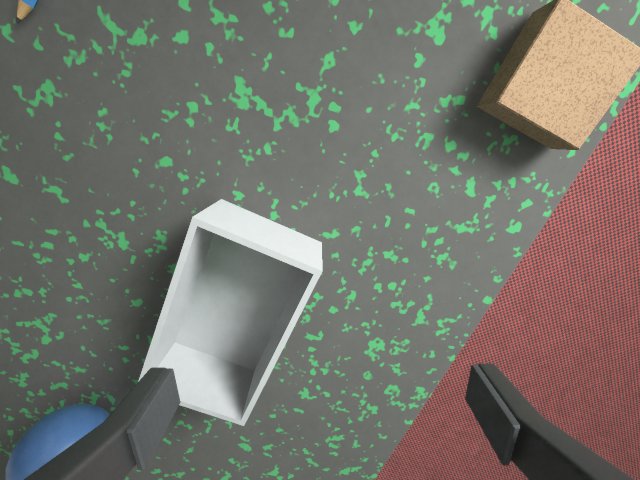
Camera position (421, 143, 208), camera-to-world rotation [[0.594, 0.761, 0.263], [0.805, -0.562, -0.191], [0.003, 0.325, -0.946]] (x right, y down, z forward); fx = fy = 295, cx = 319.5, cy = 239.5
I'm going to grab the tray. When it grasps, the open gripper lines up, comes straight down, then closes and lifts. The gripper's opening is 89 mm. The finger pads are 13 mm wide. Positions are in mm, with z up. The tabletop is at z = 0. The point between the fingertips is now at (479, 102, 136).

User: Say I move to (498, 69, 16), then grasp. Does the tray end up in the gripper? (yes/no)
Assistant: yes
